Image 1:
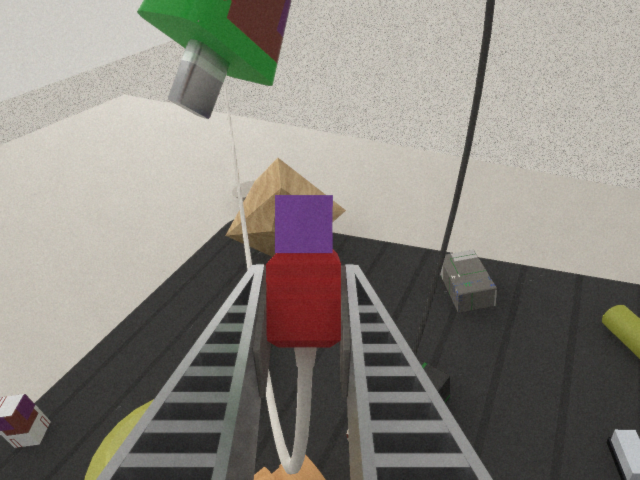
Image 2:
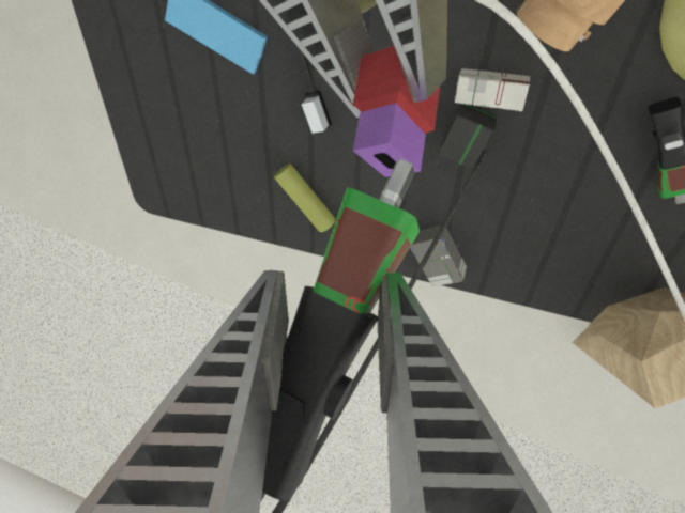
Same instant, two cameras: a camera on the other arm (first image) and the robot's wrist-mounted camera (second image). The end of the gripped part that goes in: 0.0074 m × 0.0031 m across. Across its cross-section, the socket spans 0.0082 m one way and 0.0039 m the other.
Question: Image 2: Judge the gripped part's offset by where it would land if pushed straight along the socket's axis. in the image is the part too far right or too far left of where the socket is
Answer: too far right
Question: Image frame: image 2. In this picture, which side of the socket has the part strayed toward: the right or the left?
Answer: It has strayed toward the right.
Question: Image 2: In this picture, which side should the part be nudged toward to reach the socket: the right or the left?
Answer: It should be nudged toward the left.
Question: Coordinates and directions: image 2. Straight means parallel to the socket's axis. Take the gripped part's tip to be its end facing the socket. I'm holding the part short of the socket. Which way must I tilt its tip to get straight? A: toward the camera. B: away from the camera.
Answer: B
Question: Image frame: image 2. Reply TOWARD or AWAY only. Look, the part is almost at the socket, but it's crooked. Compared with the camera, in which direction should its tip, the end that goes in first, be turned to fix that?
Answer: AWAY
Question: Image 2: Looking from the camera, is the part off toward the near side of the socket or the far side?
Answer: Near side
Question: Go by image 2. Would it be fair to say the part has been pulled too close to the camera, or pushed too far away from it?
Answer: pulled
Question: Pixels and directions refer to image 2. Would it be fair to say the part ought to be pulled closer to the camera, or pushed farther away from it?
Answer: pushed
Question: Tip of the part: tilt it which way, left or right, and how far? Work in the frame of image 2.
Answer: 16° to the left
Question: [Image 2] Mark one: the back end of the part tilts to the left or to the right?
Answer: left
